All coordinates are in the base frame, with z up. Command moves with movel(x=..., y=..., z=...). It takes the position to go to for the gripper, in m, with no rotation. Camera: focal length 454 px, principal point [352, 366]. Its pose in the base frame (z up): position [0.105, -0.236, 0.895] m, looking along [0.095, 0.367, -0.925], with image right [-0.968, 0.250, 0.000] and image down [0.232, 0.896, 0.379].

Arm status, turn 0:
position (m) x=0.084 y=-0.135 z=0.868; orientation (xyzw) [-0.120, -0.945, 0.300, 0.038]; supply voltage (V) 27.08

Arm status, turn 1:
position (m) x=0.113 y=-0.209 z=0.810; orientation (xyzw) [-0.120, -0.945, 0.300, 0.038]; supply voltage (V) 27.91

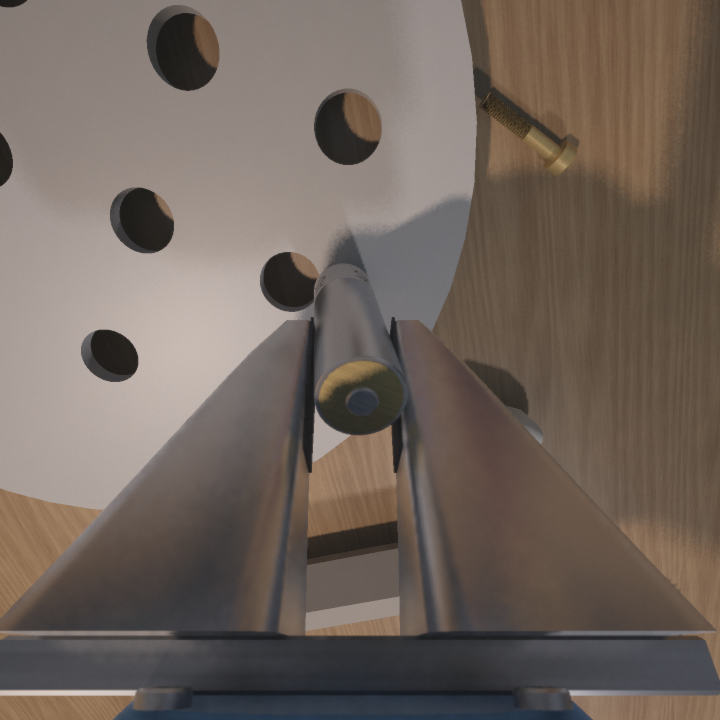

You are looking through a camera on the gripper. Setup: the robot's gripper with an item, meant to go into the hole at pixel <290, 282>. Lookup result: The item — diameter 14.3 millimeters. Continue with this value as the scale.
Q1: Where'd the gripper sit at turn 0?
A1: x=0.084 y=-0.135 z=0.868
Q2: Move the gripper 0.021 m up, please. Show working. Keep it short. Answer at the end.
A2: Now at x=0.113 y=-0.209 z=0.810
Move by x=0.000 y=0.000 z=0.021
x: 0.113 + 0.000 = 0.113
y: -0.209 + 0.000 = -0.209
z: 0.810 + 0.021 = 0.831
Final answer: movel(x=0.113, y=-0.209, z=0.831)
